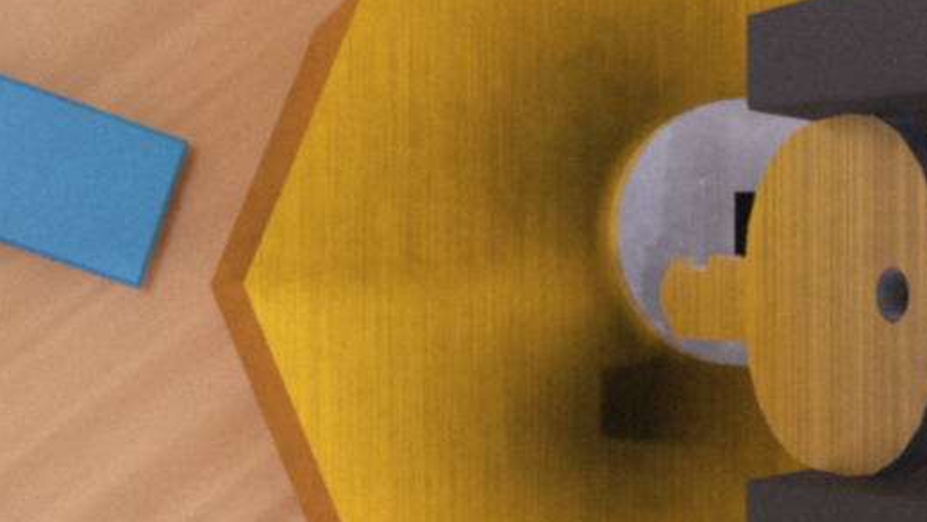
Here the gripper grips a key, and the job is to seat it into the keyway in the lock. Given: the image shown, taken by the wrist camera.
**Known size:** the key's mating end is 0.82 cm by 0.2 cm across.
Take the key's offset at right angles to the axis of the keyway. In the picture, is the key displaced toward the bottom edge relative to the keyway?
Yes
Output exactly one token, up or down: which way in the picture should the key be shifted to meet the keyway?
up
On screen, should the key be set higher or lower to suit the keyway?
higher
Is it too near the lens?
Yes
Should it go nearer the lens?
No
